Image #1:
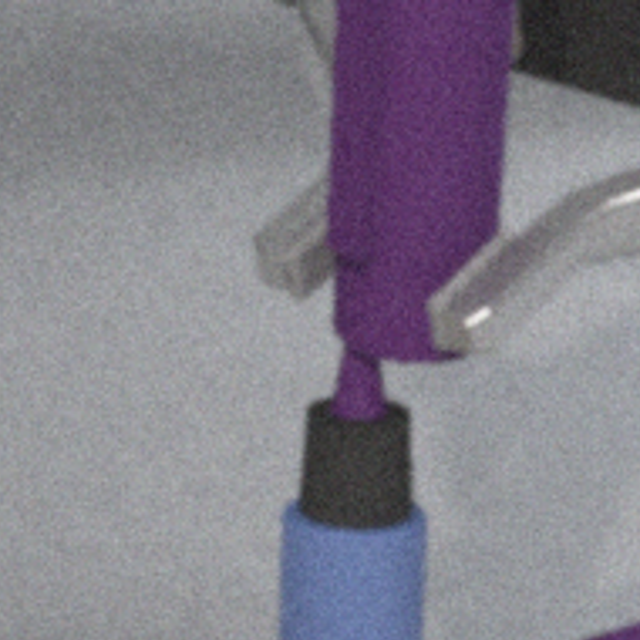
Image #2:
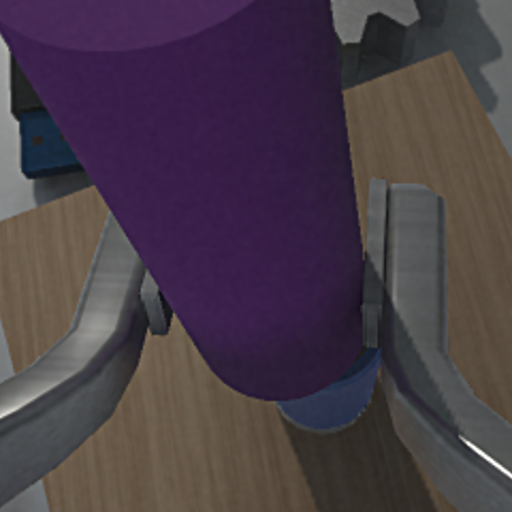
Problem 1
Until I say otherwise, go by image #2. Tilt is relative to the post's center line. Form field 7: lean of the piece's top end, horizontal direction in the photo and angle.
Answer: Left, 5°
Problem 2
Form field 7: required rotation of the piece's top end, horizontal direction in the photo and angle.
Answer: Right, 5°
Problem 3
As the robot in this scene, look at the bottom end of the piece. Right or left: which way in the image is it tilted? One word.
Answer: right
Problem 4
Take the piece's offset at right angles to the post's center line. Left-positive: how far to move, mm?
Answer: -4.0 mm
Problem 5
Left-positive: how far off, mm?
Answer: 4.0 mm
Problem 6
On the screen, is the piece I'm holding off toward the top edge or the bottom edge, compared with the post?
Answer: bottom
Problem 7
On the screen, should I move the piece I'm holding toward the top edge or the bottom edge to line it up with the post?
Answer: top
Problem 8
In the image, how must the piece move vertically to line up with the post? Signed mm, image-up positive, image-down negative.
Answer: +3.7 mm
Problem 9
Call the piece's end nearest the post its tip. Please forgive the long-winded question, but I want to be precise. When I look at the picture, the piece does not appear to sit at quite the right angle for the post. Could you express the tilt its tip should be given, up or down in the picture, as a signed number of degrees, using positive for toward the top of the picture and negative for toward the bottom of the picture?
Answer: +7°
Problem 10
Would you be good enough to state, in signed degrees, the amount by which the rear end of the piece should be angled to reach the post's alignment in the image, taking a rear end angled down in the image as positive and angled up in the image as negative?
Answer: +7°
